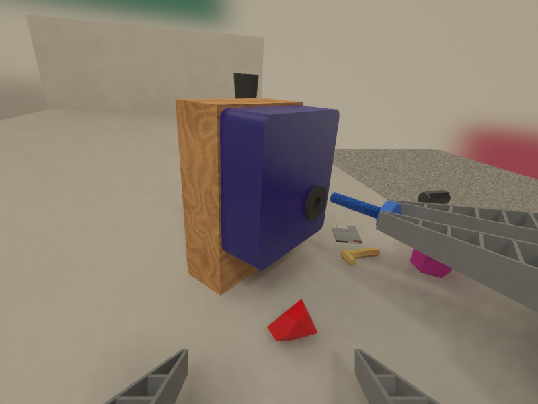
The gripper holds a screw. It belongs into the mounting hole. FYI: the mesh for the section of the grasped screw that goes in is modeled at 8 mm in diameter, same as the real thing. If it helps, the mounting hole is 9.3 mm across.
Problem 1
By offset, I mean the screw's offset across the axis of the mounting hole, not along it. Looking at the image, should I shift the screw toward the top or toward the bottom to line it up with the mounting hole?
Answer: Shift it toward the bottom of the image.

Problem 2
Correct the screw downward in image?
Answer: Yes

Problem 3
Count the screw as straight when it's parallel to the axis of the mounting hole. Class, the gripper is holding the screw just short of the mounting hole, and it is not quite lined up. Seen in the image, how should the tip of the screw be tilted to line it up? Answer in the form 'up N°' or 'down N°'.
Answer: down 2°

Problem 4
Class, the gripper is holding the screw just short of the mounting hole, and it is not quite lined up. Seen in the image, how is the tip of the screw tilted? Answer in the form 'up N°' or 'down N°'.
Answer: up 2°

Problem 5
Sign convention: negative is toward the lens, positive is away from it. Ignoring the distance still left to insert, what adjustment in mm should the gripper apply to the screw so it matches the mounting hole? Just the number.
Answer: -13.0

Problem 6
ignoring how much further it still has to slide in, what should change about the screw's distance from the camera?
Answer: make it closer

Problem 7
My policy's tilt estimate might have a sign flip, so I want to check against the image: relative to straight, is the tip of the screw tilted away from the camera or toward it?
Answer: The tip is tilted away from the camera.
